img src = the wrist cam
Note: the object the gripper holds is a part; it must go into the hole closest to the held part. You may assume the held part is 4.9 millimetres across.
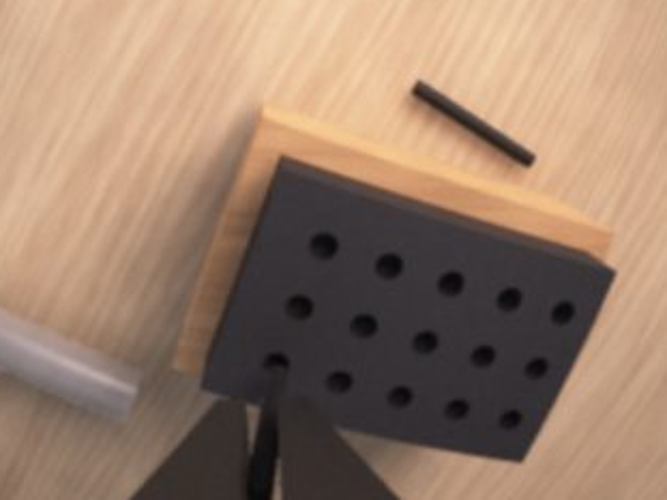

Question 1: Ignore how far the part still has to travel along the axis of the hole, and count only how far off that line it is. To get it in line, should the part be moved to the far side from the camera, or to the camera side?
To the camera side, 1.1 mm.
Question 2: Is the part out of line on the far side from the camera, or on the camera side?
On the far side from the camera, 1.1 mm.
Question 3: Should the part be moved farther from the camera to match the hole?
No
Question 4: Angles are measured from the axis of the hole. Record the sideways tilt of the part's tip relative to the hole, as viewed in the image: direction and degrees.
Right, 5.2°
